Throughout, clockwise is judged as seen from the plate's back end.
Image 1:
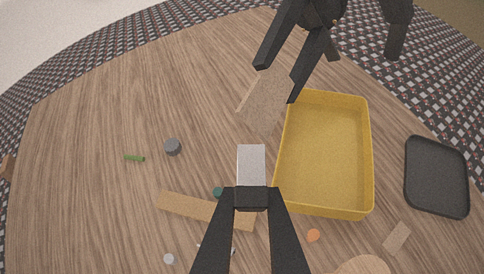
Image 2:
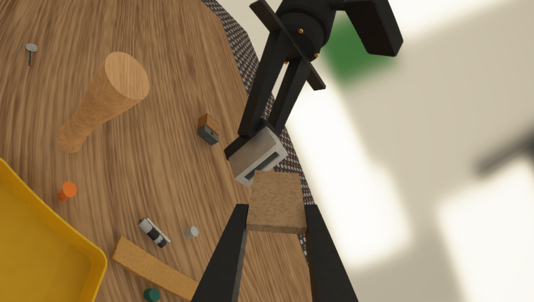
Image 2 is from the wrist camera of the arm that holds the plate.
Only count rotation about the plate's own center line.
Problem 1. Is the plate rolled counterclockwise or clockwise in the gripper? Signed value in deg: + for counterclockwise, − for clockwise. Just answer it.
-5
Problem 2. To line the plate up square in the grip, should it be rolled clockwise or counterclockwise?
Counterclockwise
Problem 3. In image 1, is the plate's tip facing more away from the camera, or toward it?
Toward
